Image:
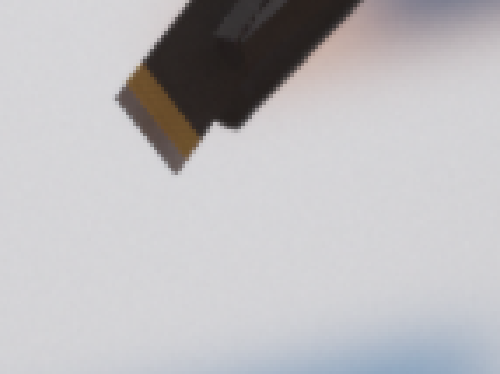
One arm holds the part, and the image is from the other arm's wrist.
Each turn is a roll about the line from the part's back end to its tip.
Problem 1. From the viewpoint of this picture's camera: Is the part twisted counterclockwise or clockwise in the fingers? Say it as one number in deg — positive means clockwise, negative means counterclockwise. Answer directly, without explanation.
-17
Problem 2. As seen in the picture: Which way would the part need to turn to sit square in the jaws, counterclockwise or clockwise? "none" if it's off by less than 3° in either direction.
clockwise
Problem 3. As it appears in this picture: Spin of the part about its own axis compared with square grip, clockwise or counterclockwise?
counterclockwise
